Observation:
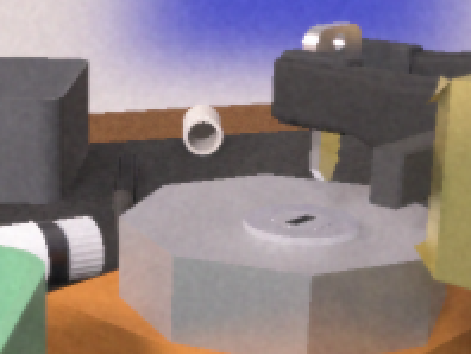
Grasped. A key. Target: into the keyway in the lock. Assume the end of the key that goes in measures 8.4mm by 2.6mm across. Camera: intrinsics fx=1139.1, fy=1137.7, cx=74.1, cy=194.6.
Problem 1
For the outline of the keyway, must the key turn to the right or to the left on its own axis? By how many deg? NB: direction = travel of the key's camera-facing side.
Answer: Unclear from this view: somewhere between 22° left and 10° right. I'd look again from closer, or from another side.
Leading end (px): (323, 179)
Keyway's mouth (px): (301, 220)
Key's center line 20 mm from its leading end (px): (329, 98)
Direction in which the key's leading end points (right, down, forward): [-0.01, 0.96, 0.27]
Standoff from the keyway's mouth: 10 mm
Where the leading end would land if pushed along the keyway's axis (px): (321, 219)
